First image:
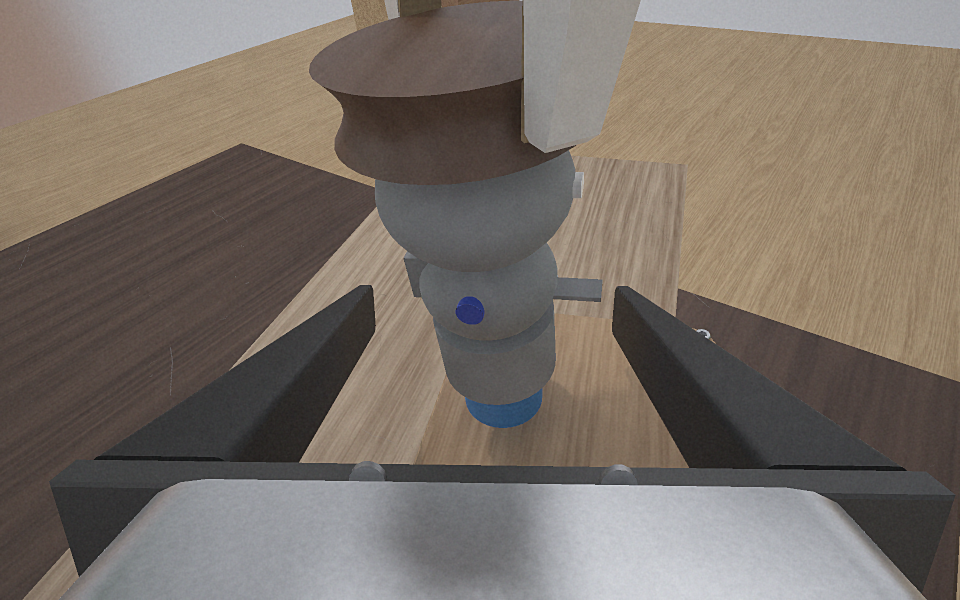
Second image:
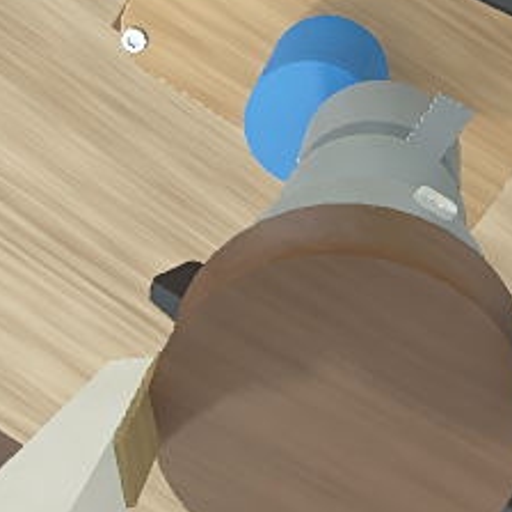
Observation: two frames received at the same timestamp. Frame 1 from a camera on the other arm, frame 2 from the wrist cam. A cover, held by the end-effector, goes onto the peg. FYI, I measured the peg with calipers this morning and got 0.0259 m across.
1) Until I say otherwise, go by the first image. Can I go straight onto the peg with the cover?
Not yet. Swing the cover's rear end 3 degrees to the right, pivoting on its leading end. Move the cover 14.5 mm away from the viewer. Then guide it straight on.
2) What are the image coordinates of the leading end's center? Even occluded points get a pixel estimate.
(500, 360)
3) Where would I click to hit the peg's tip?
(499, 326)
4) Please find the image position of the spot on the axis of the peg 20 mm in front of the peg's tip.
(495, 272)
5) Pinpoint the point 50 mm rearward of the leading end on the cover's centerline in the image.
(477, 201)
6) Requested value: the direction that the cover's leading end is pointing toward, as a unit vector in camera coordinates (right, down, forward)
[0.12, 0.74, 0.66]
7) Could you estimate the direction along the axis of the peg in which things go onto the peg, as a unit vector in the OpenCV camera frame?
[0.07, 0.76, 0.65]
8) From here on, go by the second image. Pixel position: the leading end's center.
(382, 152)
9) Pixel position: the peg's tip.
(311, 125)
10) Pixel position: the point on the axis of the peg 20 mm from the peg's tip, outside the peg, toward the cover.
(297, 165)
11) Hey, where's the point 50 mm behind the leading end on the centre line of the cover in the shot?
(361, 292)
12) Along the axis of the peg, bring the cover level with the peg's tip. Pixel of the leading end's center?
(382, 151)
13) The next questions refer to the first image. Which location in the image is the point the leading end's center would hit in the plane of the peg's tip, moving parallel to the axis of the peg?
(500, 362)
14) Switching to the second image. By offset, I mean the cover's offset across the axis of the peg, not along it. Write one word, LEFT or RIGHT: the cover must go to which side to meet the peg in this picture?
LEFT
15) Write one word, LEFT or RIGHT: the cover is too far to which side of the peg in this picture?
RIGHT
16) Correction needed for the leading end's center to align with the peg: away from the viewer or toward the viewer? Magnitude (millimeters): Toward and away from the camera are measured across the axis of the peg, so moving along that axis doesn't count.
Toward, 1.7 mm
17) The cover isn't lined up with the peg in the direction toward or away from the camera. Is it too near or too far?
Too far
